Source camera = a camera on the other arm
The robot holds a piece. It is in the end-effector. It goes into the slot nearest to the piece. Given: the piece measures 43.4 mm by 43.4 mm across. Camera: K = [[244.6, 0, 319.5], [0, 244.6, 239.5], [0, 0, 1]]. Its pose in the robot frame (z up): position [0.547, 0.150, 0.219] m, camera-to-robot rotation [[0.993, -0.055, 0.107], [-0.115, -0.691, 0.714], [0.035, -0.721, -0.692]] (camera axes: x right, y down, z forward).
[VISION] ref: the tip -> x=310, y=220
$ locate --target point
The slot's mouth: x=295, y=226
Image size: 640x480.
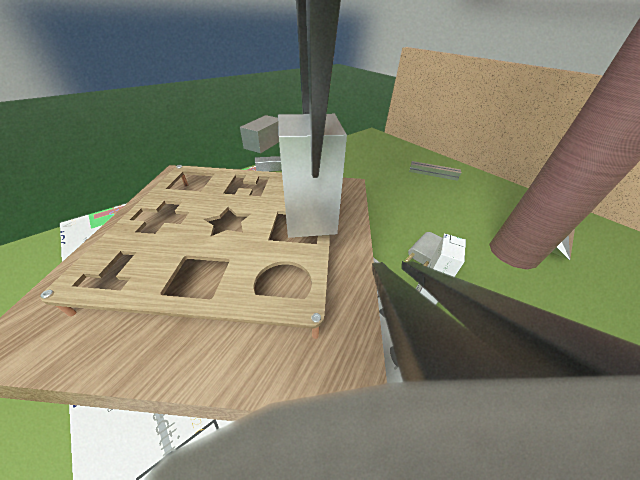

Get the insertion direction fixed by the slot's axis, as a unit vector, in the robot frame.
[0.00, 0.00, -1.00]
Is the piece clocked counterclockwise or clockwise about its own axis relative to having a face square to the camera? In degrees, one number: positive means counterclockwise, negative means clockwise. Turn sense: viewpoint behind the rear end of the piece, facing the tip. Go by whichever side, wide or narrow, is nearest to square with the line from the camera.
+6
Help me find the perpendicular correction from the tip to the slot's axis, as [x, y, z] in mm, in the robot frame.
[-13.6, 2.9, 0.0]
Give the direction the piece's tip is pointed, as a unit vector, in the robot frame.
[0.01, -0.01, -1.00]
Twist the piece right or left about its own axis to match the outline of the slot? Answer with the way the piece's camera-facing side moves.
left
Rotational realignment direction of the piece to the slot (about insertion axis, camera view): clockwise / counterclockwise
clockwise
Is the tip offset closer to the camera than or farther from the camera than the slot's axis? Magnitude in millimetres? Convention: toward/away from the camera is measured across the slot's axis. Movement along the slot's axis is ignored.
closer, 2 mm
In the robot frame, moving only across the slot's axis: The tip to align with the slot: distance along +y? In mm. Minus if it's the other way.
+3
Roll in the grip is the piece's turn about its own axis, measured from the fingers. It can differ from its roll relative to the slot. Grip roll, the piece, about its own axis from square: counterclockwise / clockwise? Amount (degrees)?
clockwise, 1 degree
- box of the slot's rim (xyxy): [267, 210, 320, 244]
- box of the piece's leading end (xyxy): [286, 205, 337, 237]
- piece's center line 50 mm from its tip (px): x=310, y=171
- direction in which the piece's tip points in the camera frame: [-0.02, 0.73, 0.69]
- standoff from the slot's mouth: 9 mm
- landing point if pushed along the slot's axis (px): x=310, y=227
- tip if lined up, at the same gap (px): x=295, y=219
